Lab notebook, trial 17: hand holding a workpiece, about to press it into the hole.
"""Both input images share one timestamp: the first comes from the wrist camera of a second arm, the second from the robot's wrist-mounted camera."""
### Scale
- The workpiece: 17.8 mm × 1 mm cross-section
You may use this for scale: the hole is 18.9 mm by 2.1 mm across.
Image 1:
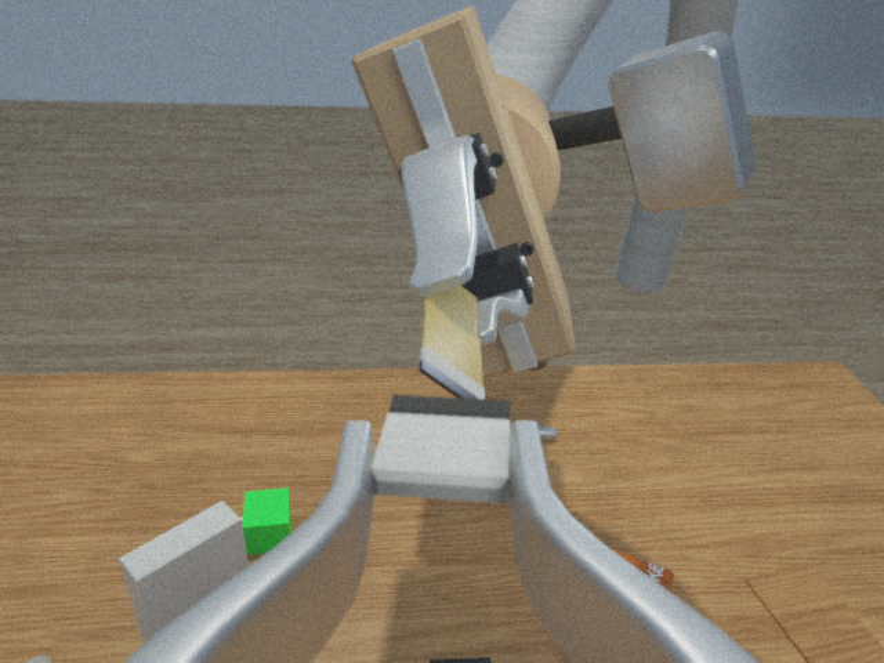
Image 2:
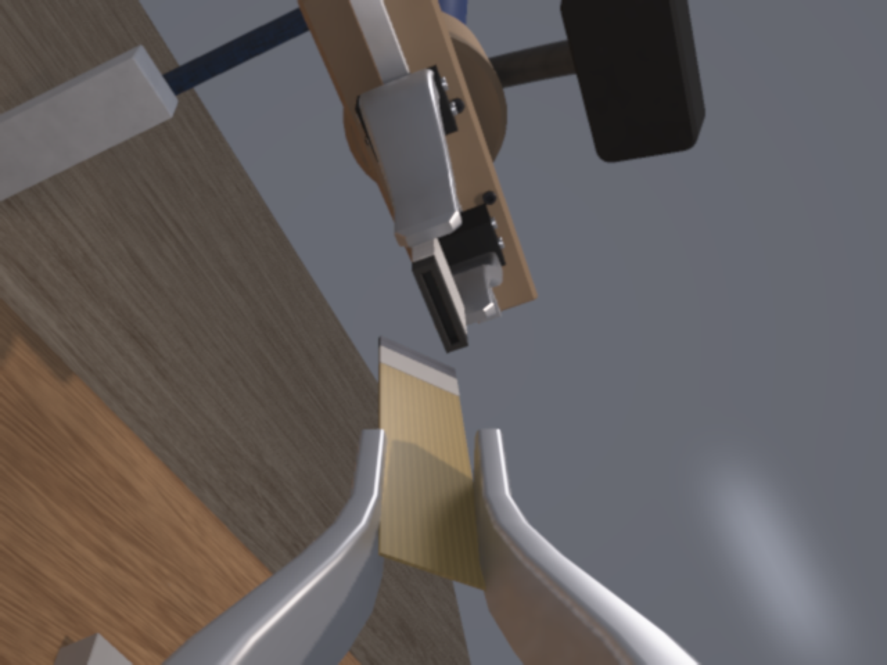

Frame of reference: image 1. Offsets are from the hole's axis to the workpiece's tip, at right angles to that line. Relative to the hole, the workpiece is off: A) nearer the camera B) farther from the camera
B
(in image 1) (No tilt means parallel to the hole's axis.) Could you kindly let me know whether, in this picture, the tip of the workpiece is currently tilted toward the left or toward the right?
The tip is tilted toward the right.
